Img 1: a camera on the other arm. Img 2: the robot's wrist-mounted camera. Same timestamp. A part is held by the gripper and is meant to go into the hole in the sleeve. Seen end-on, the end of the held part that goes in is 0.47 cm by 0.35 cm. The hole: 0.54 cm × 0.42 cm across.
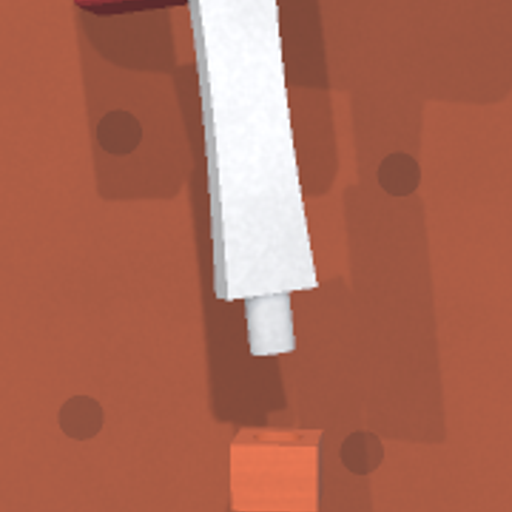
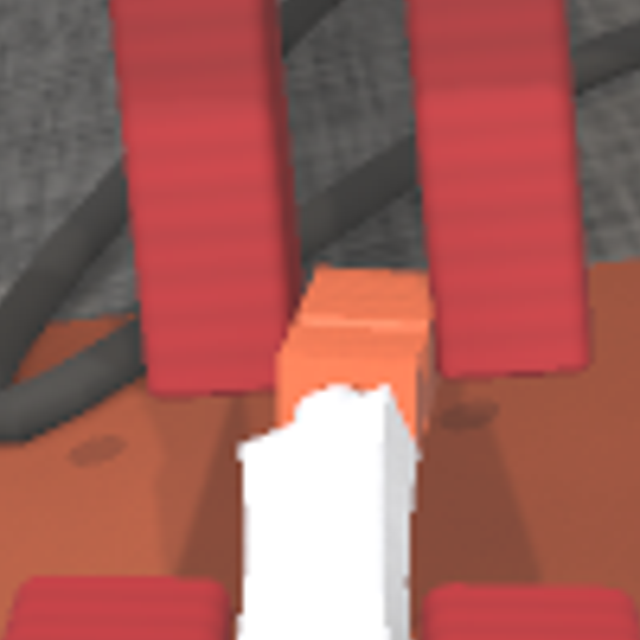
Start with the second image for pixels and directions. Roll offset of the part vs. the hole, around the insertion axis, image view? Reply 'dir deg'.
ccw 25
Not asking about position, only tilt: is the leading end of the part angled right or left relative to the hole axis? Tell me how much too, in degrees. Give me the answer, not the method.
Left, 6°
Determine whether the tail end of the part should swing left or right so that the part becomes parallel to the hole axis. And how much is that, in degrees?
Left, 6°
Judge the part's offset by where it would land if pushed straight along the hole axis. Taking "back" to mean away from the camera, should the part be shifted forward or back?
back
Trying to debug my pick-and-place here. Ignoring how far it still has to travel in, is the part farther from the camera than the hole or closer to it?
Closer
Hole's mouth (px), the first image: (277, 436)
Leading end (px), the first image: (273, 351)
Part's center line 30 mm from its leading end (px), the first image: (239, 63)
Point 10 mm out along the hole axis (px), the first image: (276, 346)
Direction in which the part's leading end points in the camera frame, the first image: [0.12, 0.98, 0.13]
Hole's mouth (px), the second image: (346, 416)
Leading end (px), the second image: (330, 414)
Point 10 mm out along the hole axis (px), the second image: (329, 467)
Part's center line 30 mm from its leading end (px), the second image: (325, 604)
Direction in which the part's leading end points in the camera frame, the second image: [0.00, -0.26, 0.97]
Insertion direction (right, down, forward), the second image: [0.11, -0.24, 0.96]
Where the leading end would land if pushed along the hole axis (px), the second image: (347, 365)
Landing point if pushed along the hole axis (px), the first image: (274, 444)
